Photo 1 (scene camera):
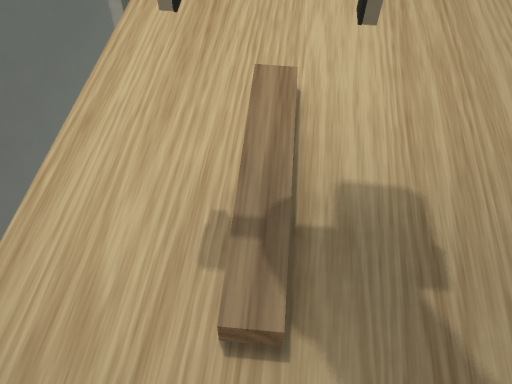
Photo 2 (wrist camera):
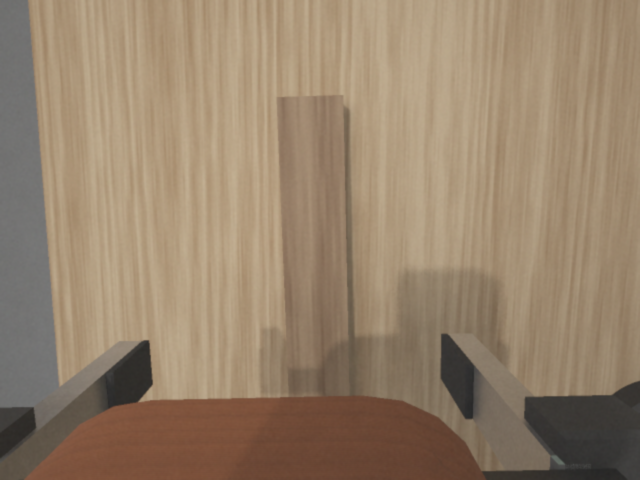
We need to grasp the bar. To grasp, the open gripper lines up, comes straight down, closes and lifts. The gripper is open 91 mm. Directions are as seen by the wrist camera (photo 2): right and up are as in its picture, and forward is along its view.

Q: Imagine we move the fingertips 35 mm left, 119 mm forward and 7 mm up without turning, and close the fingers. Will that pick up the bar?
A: No.
